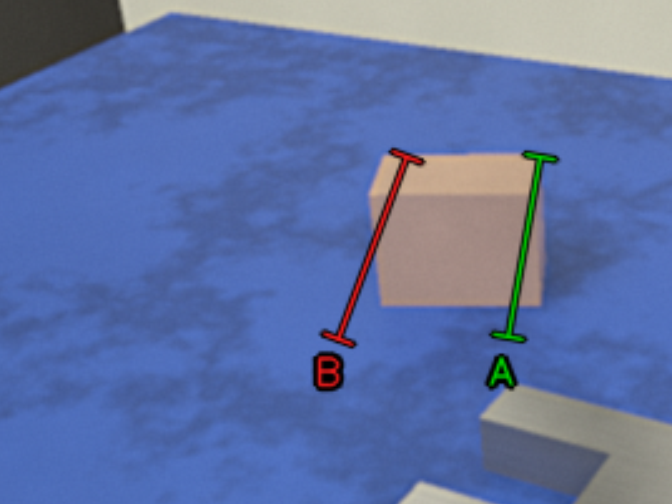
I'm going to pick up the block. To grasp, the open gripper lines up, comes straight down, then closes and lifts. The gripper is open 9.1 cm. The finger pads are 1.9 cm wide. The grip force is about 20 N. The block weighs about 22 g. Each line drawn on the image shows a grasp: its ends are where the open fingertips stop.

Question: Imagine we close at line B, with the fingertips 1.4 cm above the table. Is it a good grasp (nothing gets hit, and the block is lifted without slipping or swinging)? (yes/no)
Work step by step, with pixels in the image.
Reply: Open fingertips: (338, 339) and (406, 156)
Way in: clear.
The fingers overlap it by 1.5 cm from their tips.
Width at the pads: 2.1 cm
Once gripped, the pads press on it head-on.
Weight: about 22 g
Center of mass: (461, 229), 1.7 cm horizontally from the middle of where it's gripped
The pads can hold that.
Answer: yes
